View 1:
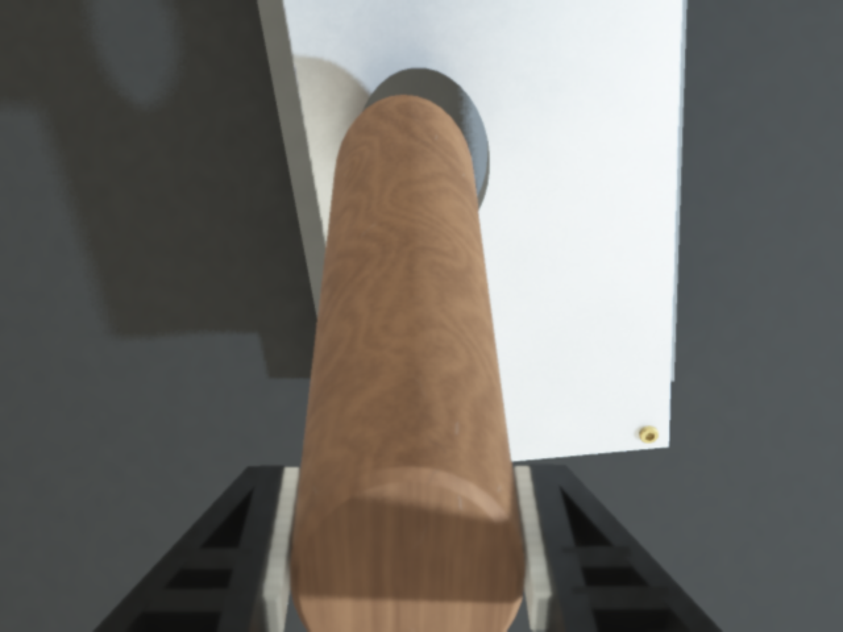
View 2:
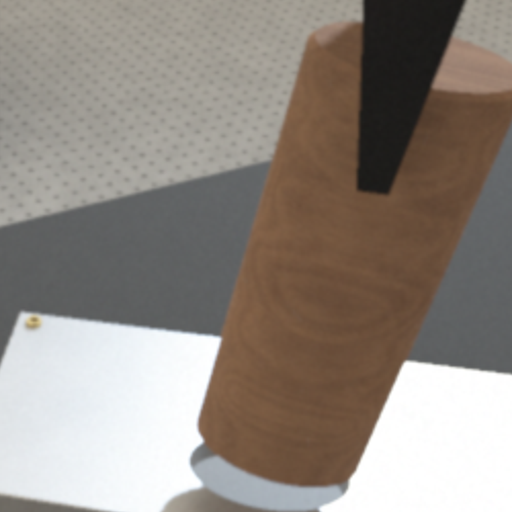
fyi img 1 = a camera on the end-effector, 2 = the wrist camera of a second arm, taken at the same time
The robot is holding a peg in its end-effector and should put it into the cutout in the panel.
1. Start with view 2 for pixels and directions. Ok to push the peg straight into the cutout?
No. Tilt the peg's back end 6° left, pivoting on its tip. Turn it 6° counterclockwise, as seen from its back end. Shift the peg 4.3 mm away from the camera. Then push it straight in.
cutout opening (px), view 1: x=423, y=161
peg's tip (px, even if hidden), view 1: x=404, y=185
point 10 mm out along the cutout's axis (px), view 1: x=423, y=178
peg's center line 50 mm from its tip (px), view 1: x=405, y=328
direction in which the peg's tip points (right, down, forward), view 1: [-0.02, -0.60, 0.80]
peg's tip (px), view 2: x=275, y=446
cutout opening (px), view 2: x=268, y=470
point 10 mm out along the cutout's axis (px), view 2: x=274, y=442
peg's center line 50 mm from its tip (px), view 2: x=333, y=285
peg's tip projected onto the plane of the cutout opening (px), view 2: x=268, y=481
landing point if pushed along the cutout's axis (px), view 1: x=404, y=163
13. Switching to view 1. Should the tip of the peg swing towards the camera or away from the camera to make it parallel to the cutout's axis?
away
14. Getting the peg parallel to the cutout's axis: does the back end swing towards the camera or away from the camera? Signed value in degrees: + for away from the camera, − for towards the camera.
-6
